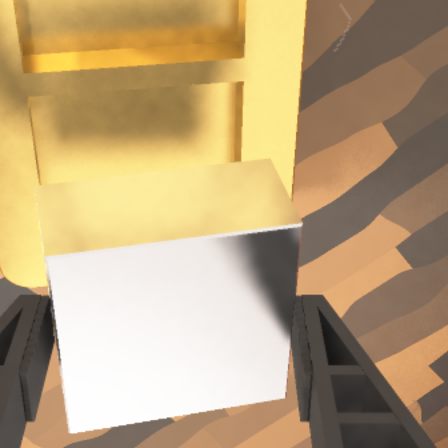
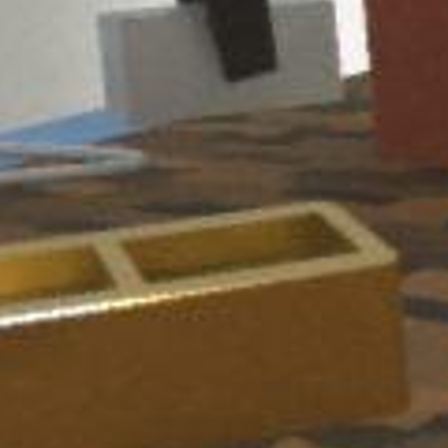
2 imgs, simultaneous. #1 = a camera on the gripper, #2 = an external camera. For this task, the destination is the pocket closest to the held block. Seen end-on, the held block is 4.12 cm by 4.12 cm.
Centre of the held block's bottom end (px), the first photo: (157, 263)
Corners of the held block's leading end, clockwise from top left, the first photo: (33, 184), (269, 157), (259, 328), (57, 358)
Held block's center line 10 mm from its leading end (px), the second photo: (217, 56)
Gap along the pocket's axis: 0.029 m
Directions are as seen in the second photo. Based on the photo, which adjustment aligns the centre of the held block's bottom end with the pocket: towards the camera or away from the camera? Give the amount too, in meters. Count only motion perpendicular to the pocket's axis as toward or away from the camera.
0.000 m
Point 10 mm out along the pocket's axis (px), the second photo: (232, 197)
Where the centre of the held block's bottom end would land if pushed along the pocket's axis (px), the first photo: (141, 178)
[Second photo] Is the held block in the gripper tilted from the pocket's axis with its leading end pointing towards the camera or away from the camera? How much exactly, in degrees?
Towards, 4°
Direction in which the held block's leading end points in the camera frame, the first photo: [-0.23, -0.65, 0.72]
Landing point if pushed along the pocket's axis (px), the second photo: (234, 246)
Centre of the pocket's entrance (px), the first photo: (141, 179)
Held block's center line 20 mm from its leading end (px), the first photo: (178, 335)
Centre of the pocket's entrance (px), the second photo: (236, 246)
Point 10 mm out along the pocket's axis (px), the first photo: (146, 207)
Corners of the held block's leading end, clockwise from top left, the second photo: (106, 111), (303, 86), (344, 100), (130, 127)
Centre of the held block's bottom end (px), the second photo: (222, 105)
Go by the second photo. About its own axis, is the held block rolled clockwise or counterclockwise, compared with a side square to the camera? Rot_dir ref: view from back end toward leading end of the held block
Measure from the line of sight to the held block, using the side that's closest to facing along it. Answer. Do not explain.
Counterclockwise
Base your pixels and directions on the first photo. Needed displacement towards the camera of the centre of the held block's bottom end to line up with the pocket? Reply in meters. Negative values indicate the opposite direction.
0.000
